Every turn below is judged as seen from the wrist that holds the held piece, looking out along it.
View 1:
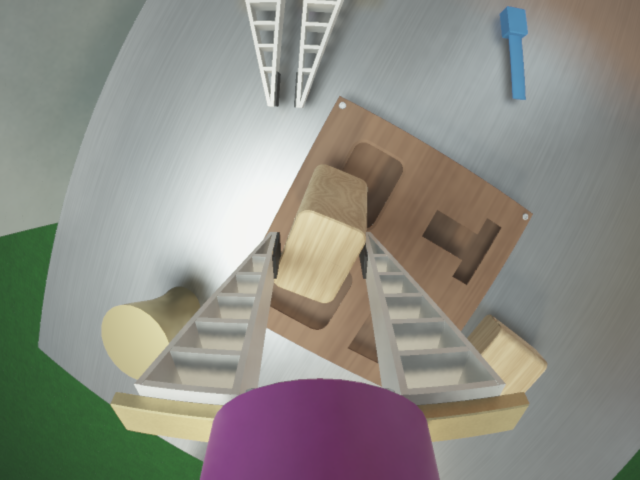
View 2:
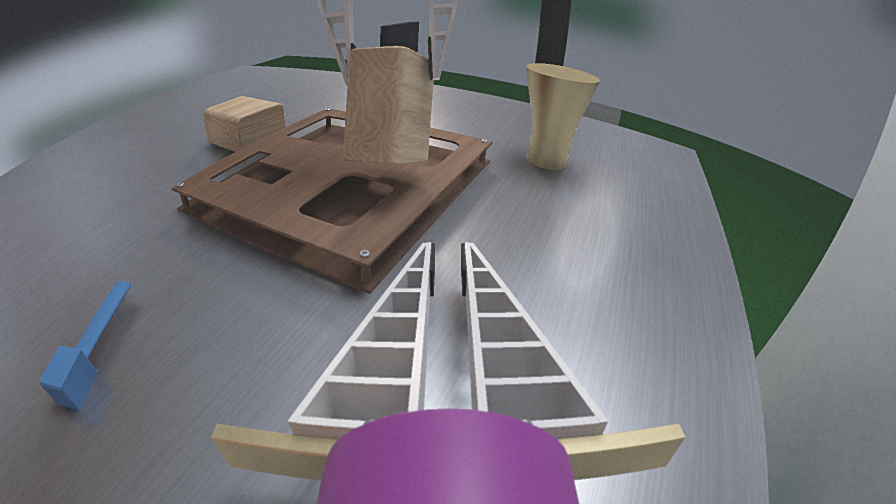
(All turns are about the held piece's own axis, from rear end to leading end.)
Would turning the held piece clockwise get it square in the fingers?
No
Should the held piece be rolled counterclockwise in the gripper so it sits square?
Yes
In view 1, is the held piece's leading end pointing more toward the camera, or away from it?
Away
